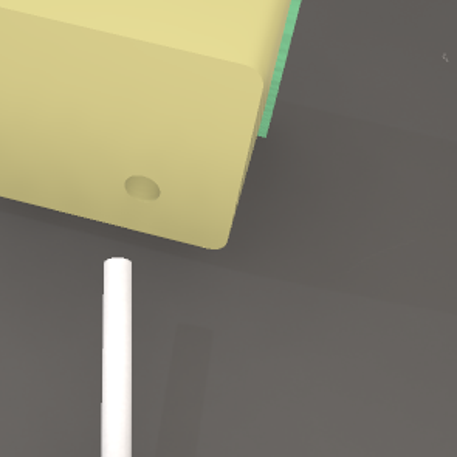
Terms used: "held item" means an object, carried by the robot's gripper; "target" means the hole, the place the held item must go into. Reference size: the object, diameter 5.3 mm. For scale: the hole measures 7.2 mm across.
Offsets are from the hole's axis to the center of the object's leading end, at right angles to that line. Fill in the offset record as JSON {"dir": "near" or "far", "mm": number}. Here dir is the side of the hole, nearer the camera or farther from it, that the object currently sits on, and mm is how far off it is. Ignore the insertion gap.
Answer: {"dir": "far", "mm": 2.2}

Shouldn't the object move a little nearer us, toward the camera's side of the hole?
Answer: Yes

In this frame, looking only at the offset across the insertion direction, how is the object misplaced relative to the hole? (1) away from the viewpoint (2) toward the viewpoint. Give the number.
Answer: 1

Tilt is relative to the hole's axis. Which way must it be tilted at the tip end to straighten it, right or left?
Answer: right

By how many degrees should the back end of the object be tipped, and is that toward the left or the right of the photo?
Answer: 17°, toward the left.

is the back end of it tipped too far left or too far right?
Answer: right

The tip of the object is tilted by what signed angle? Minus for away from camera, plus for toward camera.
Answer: +7°

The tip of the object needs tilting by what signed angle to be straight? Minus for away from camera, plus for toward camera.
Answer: -7°
